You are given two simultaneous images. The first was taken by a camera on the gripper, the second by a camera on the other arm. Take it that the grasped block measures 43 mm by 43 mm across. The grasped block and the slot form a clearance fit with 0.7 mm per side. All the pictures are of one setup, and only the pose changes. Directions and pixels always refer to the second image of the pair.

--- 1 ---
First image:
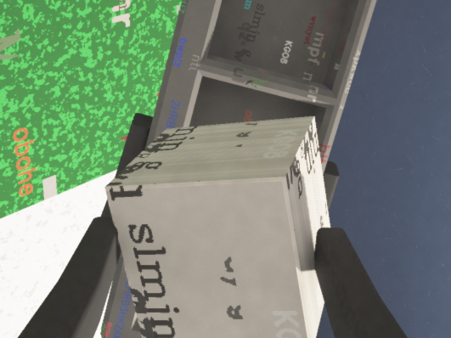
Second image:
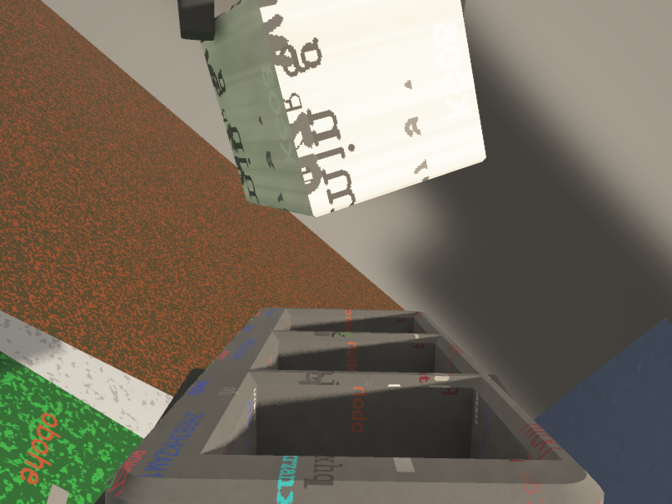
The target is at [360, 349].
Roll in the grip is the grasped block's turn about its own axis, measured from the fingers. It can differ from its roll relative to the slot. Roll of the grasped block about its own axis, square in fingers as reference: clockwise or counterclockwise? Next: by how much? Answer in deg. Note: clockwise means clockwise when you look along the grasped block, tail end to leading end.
14° counterclockwise

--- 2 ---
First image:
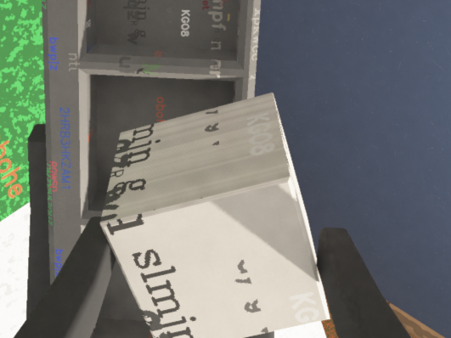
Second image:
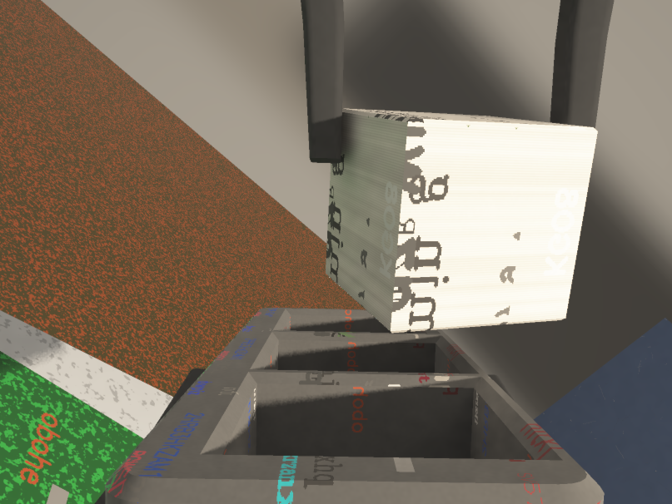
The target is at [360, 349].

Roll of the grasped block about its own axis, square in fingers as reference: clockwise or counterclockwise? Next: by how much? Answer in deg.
19° counterclockwise
